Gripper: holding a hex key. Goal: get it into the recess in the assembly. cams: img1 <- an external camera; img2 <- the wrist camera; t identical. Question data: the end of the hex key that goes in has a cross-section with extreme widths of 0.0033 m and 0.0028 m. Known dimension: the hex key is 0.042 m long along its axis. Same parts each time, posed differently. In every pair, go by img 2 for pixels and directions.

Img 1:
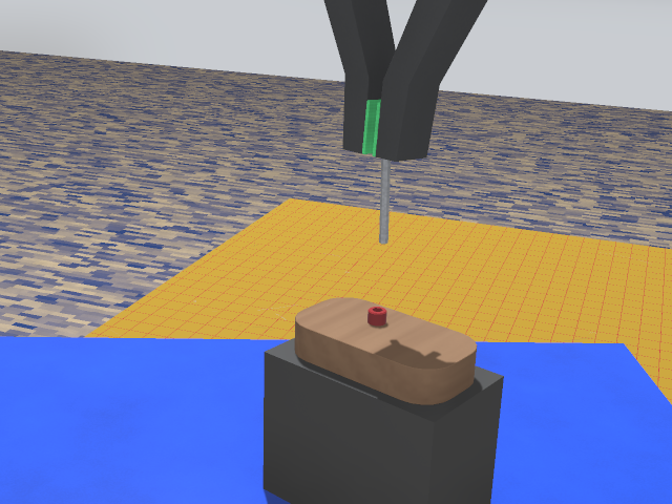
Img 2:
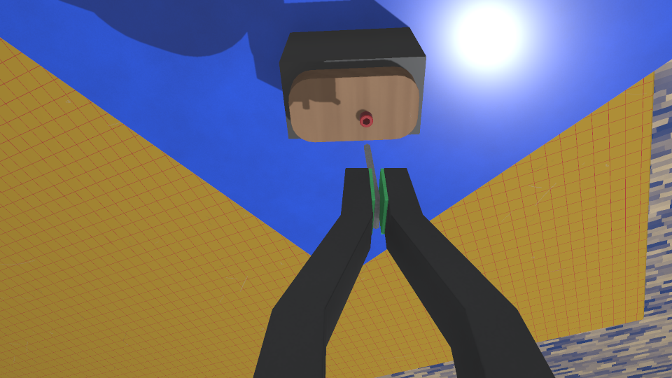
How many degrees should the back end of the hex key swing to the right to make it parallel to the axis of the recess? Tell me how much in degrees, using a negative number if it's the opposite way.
-1.5
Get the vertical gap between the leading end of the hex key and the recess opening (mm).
26.5 mm

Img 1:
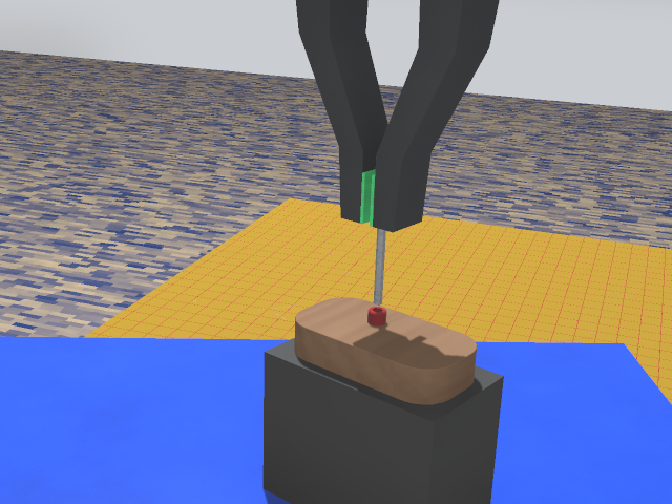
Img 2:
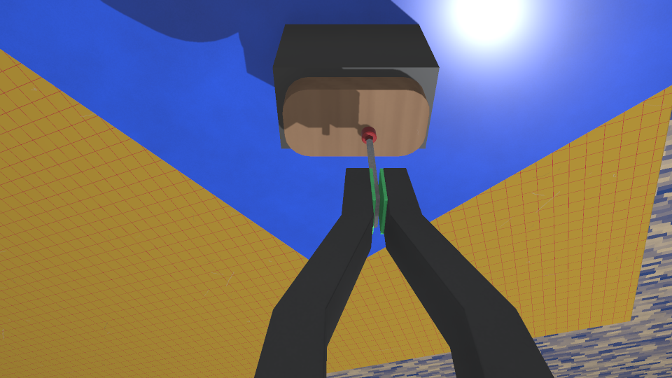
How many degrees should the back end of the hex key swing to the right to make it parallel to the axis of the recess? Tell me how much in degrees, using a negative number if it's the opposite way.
0.0
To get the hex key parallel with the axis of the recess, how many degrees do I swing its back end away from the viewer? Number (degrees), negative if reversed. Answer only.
0.0
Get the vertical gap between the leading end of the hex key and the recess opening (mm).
2.4 mm

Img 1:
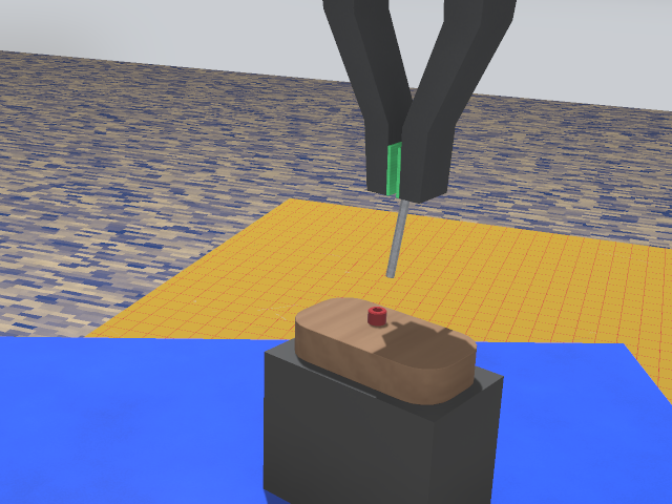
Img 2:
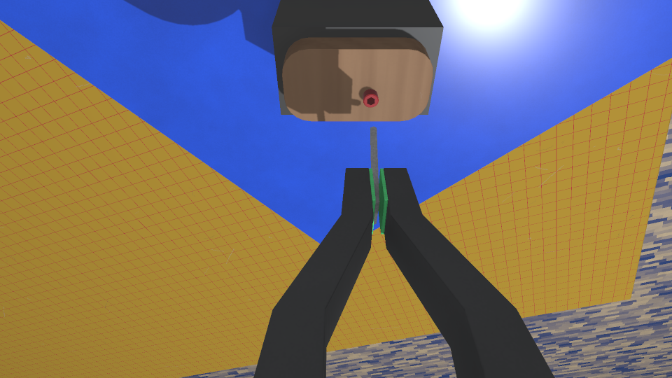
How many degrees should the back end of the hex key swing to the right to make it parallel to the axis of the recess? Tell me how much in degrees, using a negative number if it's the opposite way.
+3.9
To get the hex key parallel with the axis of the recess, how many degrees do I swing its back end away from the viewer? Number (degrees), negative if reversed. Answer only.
-10.6
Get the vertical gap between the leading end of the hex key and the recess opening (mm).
10.5 mm

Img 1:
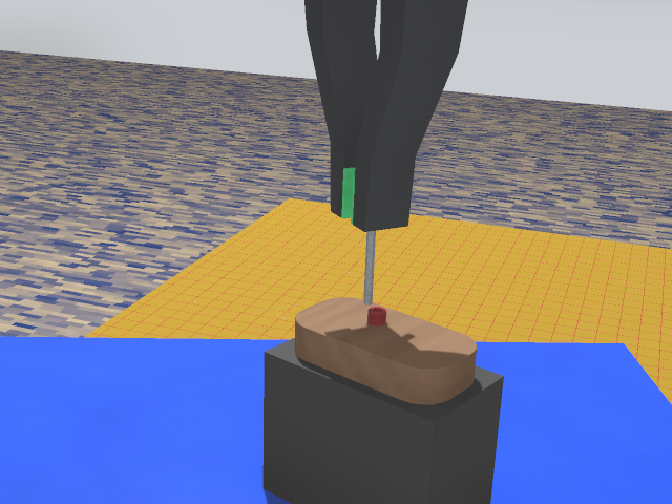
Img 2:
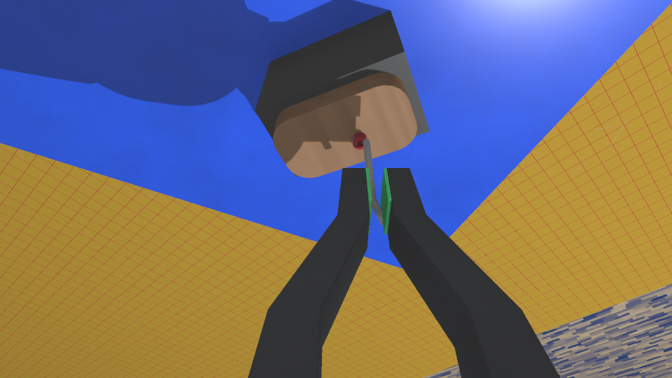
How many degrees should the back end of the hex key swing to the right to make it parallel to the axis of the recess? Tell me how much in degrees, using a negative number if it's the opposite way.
0.0
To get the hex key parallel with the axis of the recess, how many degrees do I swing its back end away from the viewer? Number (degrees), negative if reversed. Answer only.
0.0
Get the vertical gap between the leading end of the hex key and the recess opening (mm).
1.8 mm

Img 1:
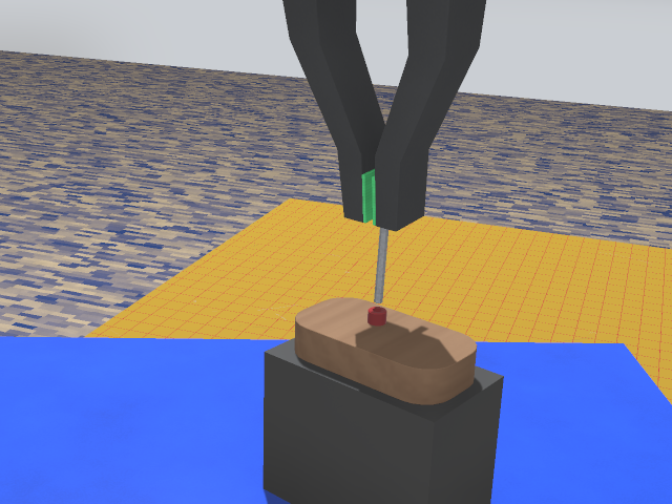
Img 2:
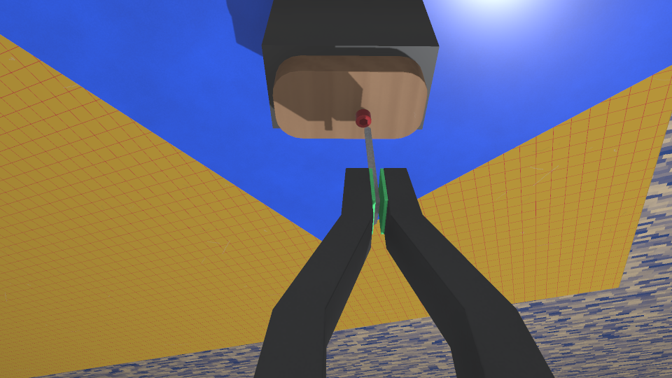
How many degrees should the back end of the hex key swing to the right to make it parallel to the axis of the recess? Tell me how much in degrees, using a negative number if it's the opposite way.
-1.4
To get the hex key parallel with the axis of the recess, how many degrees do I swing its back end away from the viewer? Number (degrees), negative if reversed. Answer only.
-6.1
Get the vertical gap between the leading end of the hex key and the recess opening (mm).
1.6 mm

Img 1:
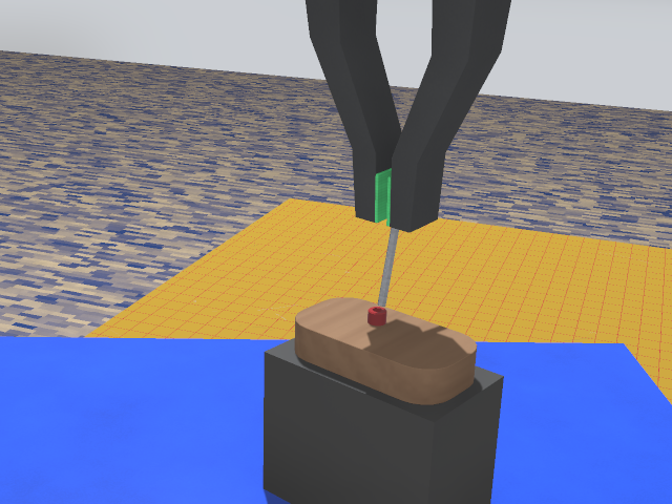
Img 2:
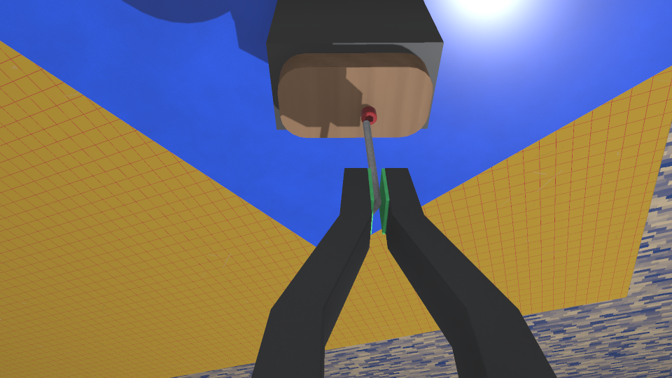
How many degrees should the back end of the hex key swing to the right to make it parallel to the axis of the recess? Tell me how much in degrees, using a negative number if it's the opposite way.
-0.8
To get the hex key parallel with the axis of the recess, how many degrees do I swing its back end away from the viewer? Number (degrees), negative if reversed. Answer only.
-17.0
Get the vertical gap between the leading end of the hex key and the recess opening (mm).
2.0 mm
